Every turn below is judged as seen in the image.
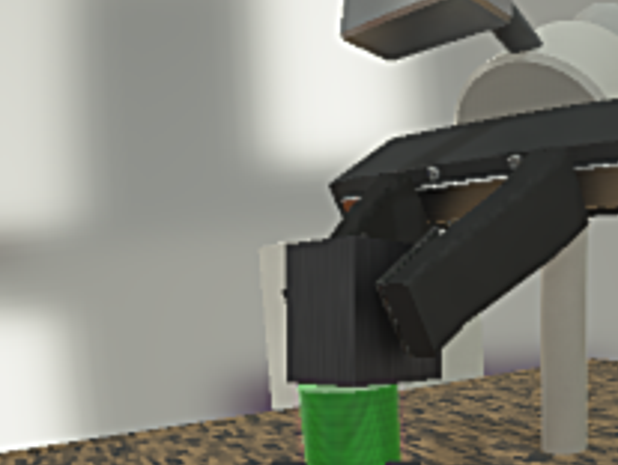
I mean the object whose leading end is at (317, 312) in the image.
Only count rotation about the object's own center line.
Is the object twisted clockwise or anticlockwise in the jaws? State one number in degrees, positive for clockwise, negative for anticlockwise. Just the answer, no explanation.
0
